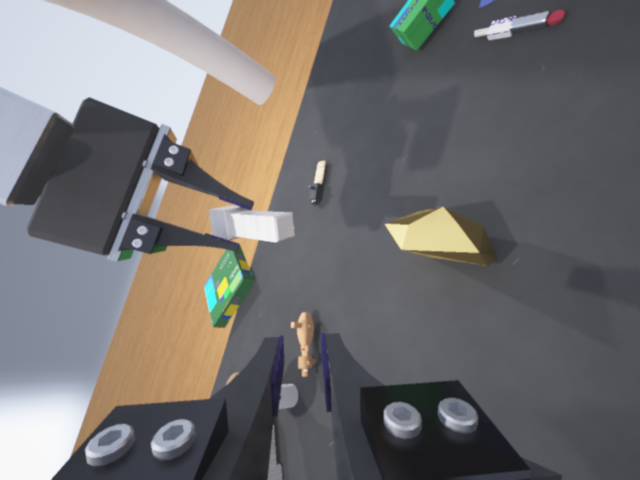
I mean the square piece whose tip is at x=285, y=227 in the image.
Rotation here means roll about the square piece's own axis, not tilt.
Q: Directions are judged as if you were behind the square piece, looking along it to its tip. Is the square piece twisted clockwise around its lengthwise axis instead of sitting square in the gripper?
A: Yes
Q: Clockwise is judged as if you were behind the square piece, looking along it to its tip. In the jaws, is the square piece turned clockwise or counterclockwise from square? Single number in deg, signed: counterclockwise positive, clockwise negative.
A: -28
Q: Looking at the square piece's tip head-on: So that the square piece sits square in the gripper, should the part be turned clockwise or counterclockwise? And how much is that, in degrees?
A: 28° clockwise
